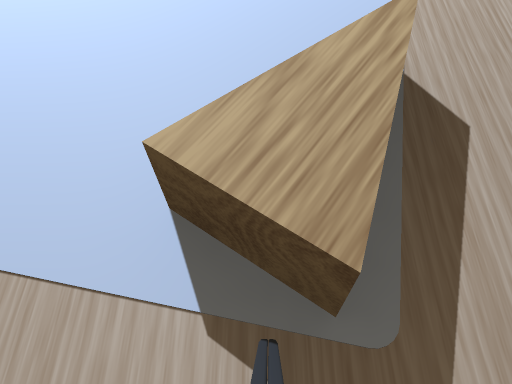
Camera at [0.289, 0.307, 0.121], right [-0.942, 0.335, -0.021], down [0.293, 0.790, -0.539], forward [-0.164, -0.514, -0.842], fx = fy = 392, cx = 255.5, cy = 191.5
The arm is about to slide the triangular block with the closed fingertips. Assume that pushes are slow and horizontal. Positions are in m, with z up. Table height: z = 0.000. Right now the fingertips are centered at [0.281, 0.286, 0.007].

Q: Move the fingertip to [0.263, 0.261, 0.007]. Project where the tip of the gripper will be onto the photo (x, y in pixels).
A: [292, 246]

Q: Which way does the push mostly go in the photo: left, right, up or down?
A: up

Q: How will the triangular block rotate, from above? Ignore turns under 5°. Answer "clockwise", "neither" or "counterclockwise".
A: neither

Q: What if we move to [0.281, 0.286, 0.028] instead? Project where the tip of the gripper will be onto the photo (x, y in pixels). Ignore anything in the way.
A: [266, 326]
